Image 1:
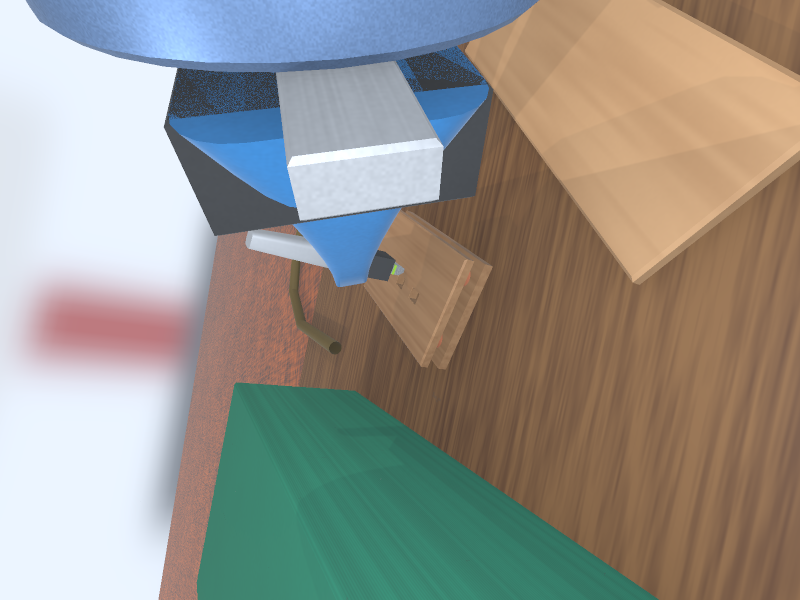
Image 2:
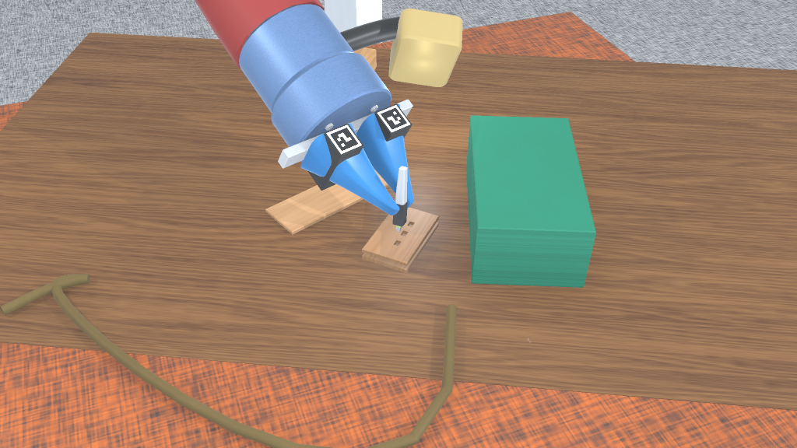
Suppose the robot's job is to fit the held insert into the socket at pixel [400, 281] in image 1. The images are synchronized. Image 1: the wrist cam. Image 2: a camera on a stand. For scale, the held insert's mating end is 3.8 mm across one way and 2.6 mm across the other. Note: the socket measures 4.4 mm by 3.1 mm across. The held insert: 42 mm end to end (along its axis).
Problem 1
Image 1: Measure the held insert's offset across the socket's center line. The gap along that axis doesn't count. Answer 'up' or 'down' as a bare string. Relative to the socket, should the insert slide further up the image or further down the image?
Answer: down
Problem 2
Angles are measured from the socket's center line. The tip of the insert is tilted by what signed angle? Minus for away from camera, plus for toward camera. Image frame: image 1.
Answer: -7°
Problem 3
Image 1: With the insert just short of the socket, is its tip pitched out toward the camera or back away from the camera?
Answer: Back away from the camera
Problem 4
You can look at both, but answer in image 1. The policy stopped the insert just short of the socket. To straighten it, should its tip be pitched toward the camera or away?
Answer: Its tip should be pitched toward the camera.
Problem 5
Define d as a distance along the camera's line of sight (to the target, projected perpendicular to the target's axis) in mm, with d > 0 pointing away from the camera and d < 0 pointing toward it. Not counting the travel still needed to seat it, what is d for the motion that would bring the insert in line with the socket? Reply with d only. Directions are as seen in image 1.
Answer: 1.0
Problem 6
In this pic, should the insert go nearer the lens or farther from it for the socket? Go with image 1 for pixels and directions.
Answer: Farther
